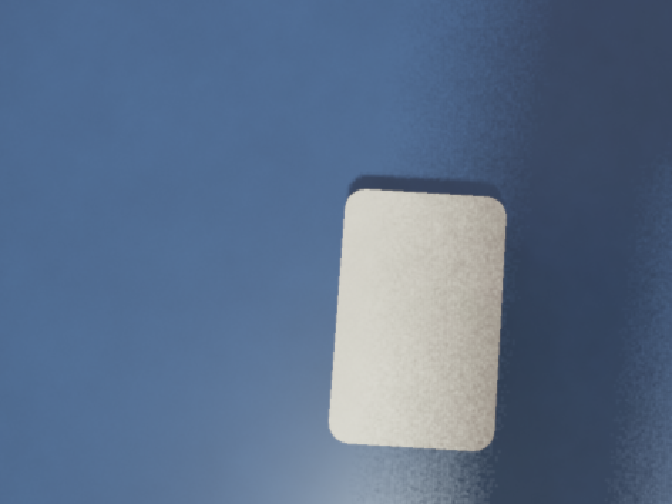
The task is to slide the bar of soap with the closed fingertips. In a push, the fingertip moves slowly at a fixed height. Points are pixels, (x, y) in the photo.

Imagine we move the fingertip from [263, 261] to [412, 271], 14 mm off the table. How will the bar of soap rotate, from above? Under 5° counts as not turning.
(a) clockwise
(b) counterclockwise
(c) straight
a
